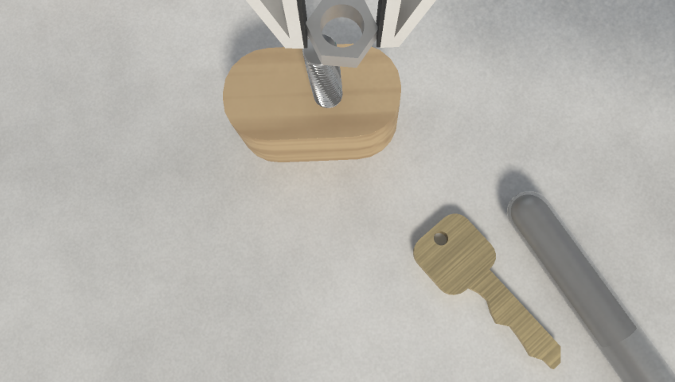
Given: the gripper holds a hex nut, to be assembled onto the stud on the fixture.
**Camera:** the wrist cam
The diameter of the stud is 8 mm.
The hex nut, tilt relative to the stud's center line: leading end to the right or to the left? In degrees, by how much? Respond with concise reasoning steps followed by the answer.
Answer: Leading end at [341, 37]
10 mm back along its center line: [342, 19]
If it were straight, that would be at [339, 12]
The difference has a component of 2.1 px to the right
At about 5.1 px/mm, that's 2.1 / 5.1 = 0.4 mm
Its upper end leans asin(0.4 / 10) = 2° that way, so its leading end points to the left
=> 2 deg left

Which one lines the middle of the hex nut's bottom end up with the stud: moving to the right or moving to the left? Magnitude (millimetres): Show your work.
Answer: Leading end at [341, 37], stud at [319, 49]
Gap along the axis ≈ 3.3 mm
Pushed straight on, it lands at [342, 45]
Its miss has a component of 22.9 px to the right
Scale that way ≈ 4.54 px/mm
Offset = 22.9 / 4.54 = 5.0 mm
=> 5.0 mm left

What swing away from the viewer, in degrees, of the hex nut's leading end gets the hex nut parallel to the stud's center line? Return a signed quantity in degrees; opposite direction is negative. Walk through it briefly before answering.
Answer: If it were straight, the hex nut would be seen about 29° from end-on
It's seen about 20° from end-on
Its upper end leans 29 - 20 = 9° toward the viewer, so its leading end points away from the viewer
=> -9
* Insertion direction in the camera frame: [0.06, 0.22, 0.97]
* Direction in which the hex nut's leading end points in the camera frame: [-0.01, 0.07, 1.00]
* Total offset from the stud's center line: 5.1 mm
